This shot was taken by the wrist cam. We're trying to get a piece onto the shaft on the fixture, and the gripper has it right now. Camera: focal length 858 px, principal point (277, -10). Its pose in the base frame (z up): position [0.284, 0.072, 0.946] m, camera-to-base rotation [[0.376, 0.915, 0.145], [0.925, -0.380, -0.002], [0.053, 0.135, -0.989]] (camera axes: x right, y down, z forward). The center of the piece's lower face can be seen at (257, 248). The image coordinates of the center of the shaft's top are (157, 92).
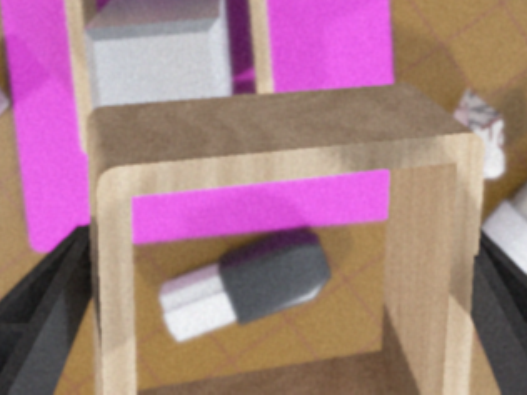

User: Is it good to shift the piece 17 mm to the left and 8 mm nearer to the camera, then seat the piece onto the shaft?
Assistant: No. Tilt the piece's rear end 13 degrees to the left and 3 degrees nearer to the camera, pivoting on its leading end. Roll it 5 degrees anticlockwise, as seen from its rear end. Then make that move, and push it straight on.
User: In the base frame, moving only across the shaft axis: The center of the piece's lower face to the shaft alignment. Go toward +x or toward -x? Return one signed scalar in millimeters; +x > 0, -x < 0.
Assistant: -15
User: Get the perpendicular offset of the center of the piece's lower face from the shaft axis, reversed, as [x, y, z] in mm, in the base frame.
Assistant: [-15.5, -11.1, 0.0]
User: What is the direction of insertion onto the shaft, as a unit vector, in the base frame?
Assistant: [0.00, 0.00, -1.00]
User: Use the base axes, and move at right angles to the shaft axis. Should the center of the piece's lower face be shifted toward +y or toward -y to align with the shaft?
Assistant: -y
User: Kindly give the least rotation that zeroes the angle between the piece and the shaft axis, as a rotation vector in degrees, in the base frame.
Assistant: [10, -9, 0]
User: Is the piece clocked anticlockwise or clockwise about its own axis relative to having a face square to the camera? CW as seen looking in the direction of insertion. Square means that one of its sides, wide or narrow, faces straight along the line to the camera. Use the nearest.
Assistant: clockwise
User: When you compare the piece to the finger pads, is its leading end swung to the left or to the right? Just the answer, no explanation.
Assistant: left
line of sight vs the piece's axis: 32 degrees
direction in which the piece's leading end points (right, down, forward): [-0.27, -0.21, 0.94]
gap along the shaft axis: 41 mm
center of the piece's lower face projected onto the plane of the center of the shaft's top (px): (250, 147)
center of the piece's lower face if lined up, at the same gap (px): (129, 174)
